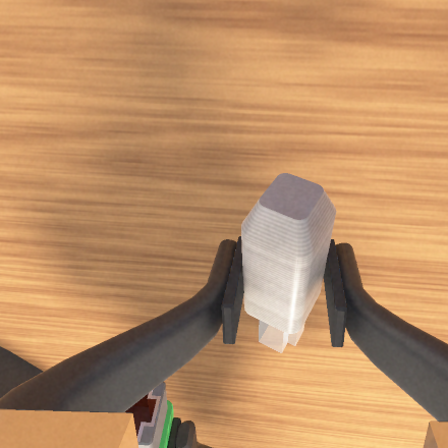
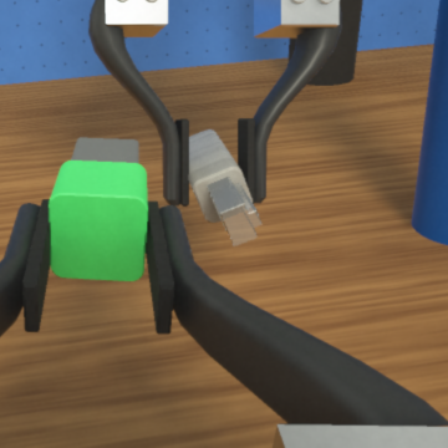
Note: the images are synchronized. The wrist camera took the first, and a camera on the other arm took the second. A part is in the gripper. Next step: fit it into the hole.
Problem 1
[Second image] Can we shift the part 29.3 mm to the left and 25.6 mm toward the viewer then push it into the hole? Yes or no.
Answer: No. Swing the part's tail end 6 deg to the right and 3 deg away from the viewer, pivoting on its tip. Roll it 25 deg anticlockwise, as seen from its tail end. Then make that move, and guide it straight in.
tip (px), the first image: [280, 329]
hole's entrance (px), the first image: [129, 408]
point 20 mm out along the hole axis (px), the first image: [120, 371]
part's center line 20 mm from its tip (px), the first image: [284, 286]
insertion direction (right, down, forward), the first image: [-0.17, 0.71, 0.68]
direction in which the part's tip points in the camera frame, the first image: [-0.06, 0.70, 0.71]
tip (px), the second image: [239, 225]
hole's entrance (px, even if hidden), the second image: [107, 167]
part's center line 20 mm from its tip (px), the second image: [219, 188]
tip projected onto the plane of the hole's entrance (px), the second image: [246, 246]
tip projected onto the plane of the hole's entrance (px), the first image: [275, 346]
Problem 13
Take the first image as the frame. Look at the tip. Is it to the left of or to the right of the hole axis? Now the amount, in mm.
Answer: 35.0 mm right
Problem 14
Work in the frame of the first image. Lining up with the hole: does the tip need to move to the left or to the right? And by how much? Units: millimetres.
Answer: 35.0 mm left
